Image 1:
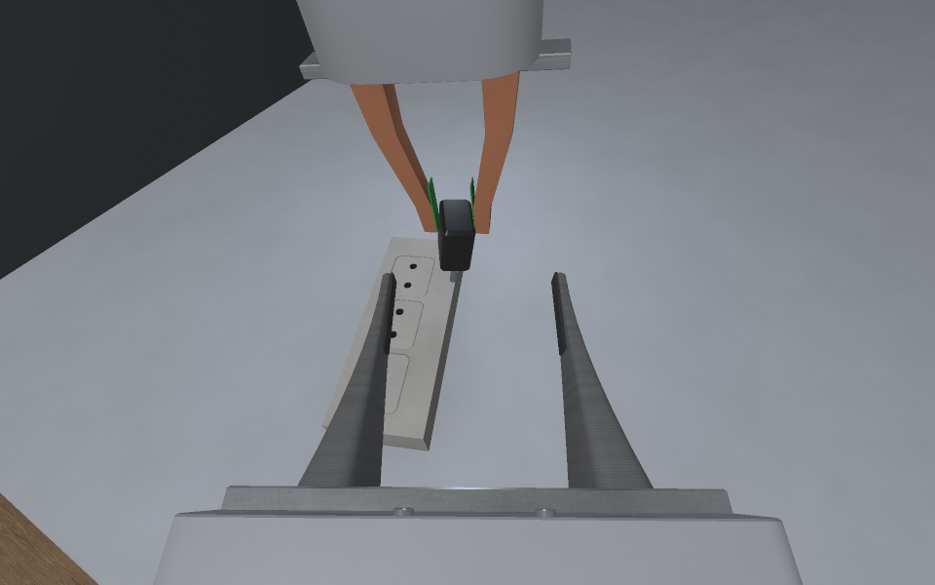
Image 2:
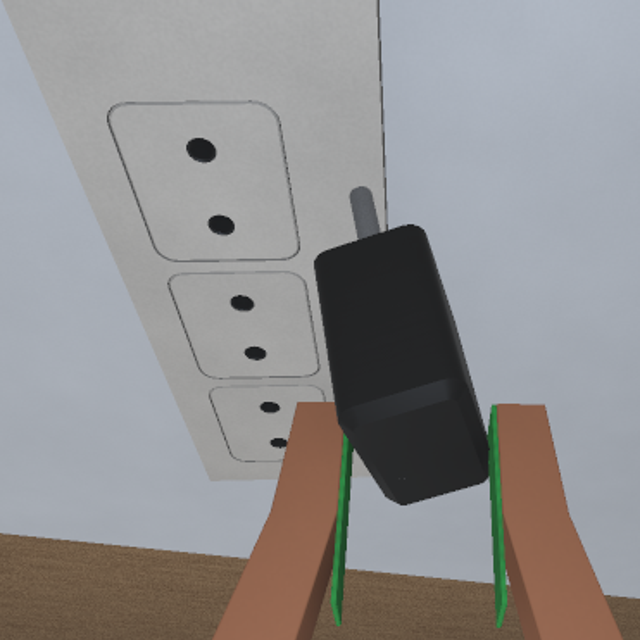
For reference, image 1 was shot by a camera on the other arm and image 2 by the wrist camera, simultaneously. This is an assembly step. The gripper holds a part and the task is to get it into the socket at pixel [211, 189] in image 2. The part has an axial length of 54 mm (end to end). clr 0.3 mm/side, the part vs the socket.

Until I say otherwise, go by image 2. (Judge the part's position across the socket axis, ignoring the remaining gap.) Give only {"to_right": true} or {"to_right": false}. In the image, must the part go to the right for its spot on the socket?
{"to_right": false}
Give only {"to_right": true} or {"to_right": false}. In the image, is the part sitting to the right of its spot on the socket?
{"to_right": true}
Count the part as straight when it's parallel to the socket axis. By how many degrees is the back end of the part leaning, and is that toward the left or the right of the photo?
9°, toward the right.
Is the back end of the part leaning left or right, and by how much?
Right, 9°
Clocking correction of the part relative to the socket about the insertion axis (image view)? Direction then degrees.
CW 14 deg
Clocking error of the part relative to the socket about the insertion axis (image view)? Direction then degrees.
CCW 14 deg
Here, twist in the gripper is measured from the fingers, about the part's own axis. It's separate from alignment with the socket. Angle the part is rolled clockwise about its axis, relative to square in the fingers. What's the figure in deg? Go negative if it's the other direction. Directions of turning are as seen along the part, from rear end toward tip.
-14
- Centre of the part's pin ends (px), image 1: (451, 270)
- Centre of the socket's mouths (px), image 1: (410, 275)
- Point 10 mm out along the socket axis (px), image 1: (408, 266)
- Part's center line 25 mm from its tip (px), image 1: (454, 246)
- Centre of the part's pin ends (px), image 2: (374, 229)
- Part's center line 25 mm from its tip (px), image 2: (395, 322)
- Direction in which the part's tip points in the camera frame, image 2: [-0.18, -0.81, 0.56]
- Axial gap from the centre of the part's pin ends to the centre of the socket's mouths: 11.3 mm
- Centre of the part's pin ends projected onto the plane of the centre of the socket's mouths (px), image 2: (374, 192)
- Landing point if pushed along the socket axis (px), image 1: (452, 280)
